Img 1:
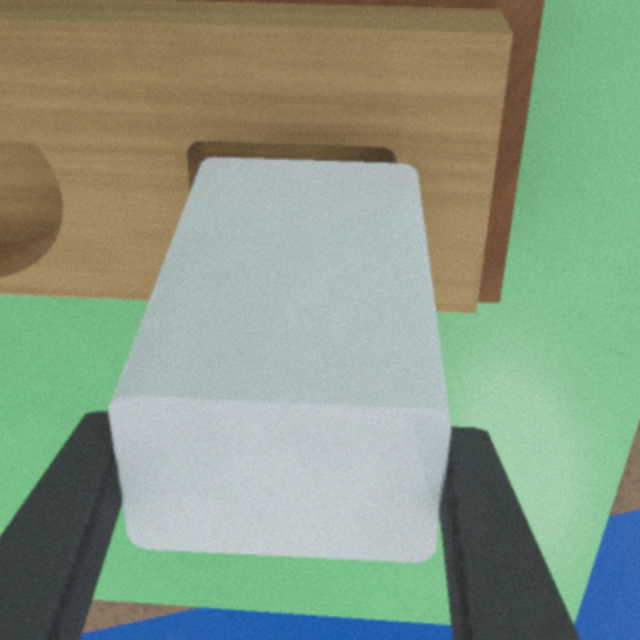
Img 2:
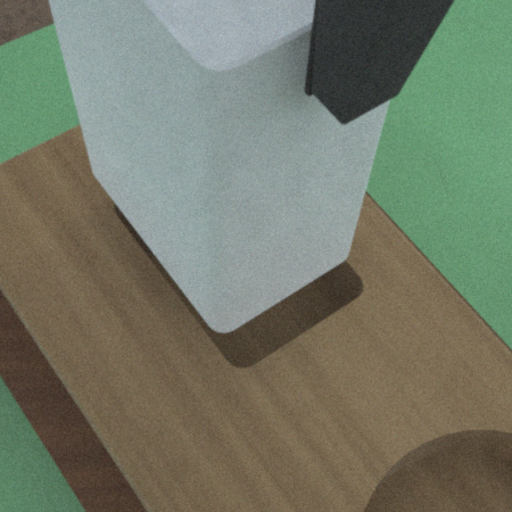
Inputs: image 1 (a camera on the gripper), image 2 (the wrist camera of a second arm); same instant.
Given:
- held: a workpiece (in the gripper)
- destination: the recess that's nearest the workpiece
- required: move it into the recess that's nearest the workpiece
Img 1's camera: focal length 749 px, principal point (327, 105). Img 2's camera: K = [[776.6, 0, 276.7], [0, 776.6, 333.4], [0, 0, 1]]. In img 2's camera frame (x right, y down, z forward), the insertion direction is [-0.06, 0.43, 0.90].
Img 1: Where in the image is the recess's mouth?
(291, 205)
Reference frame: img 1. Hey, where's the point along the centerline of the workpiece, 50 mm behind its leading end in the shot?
(288, 402)
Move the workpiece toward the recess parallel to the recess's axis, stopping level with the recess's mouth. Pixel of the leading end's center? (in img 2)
(219, 233)
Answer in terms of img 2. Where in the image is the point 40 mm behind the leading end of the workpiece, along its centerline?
(215, 55)
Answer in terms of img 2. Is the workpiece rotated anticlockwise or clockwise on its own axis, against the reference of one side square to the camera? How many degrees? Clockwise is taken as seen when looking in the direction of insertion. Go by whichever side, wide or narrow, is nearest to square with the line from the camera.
anticlockwise, 33 degrees
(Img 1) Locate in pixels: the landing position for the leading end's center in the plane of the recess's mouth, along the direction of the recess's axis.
(310, 201)
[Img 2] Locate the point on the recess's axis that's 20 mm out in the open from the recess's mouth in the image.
(237, 186)
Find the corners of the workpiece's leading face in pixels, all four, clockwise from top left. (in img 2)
(89, 167), (217, 100), (352, 254), (219, 337)
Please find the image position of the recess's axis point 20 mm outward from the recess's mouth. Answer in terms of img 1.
(283, 259)
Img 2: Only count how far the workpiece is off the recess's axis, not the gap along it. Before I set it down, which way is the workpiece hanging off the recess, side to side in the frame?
Left
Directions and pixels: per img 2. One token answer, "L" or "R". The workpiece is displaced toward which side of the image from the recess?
L
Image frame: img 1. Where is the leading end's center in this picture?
(308, 222)
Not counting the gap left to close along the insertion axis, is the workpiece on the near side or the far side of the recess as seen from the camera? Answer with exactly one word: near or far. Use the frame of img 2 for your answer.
far
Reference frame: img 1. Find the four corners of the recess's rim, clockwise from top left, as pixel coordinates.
(185, 140), (397, 147), (389, 266), (194, 258)
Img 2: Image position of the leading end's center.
(218, 209)
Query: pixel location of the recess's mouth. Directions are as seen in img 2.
(236, 245)
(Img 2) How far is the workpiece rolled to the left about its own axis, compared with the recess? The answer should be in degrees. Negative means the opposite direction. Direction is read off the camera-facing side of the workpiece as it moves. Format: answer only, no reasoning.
0
